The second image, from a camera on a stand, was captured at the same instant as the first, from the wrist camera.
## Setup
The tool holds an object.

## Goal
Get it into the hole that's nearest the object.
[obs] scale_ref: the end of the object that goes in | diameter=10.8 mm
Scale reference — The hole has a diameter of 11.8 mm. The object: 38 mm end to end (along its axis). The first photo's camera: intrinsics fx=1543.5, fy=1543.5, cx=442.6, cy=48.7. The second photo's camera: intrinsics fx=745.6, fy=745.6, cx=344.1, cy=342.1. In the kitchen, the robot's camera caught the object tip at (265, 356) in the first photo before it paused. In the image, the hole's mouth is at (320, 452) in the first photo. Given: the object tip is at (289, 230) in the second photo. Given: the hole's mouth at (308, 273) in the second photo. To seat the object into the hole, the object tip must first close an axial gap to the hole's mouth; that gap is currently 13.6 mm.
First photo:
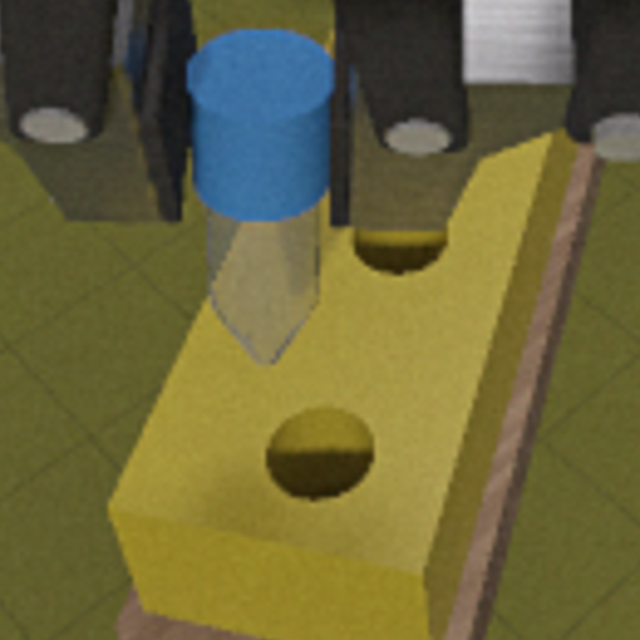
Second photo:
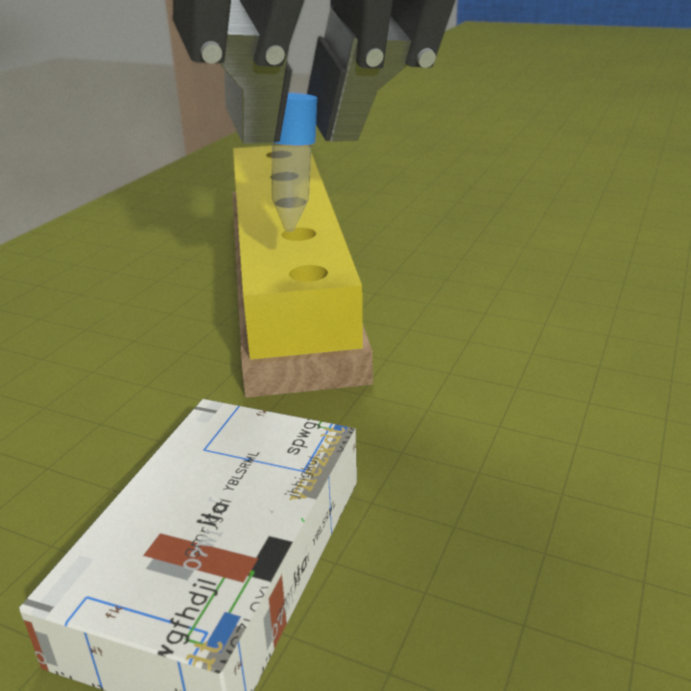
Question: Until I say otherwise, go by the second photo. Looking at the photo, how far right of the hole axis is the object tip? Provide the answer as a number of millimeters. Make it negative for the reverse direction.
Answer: -4.9
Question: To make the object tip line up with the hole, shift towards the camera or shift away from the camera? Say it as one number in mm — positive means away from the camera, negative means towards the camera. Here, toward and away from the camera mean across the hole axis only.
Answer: -1.0
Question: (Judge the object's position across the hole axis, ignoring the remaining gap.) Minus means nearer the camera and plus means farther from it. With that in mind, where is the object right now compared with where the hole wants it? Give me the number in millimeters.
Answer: +1.0 mm
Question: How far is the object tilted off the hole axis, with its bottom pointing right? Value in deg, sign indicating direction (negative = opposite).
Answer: -5
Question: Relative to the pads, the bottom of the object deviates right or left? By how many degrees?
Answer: 0°
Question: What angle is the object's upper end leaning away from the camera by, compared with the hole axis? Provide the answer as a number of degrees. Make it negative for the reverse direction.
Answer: 5
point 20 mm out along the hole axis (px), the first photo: (299, 335)
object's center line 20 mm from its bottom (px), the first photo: (263, 217)
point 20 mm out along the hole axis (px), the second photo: (305, 209)
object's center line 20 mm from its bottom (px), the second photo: (291, 161)
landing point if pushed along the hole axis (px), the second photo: (292, 272)
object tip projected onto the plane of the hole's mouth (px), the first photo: (281, 434)
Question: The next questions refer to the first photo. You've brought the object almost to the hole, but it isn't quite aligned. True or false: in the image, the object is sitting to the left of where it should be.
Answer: True
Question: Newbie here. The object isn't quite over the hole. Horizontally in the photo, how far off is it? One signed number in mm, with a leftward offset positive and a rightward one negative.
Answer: +3.7 mm
